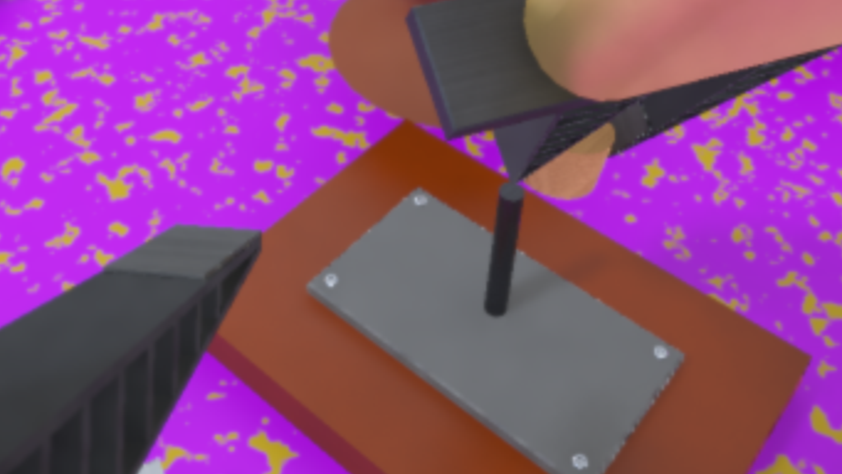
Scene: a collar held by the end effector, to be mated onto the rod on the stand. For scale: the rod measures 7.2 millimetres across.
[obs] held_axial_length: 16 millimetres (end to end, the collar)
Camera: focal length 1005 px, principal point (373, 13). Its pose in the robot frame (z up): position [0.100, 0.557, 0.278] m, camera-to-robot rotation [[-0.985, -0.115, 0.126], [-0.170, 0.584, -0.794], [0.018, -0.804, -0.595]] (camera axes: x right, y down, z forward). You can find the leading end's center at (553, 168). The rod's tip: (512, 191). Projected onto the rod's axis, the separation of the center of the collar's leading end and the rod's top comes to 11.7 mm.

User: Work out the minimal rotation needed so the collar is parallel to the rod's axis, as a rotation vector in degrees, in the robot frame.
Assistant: [-4, 9, 0]
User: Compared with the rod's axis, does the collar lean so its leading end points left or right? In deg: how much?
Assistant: Left, 8°
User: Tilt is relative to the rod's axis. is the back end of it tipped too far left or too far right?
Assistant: right
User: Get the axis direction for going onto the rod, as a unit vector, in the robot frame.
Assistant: [0.00, 0.00, -1.00]
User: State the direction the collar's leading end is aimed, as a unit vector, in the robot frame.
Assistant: [0.15, 0.07, -0.99]
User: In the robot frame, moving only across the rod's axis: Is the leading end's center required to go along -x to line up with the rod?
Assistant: No
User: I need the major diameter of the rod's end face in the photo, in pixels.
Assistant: 26 px
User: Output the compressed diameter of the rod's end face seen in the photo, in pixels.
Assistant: 18 px
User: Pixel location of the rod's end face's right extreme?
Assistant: (524, 193)
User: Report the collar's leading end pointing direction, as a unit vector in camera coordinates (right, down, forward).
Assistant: [-0.17, 0.82, 0.55]
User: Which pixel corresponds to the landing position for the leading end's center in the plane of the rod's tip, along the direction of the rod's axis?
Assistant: (548, 198)
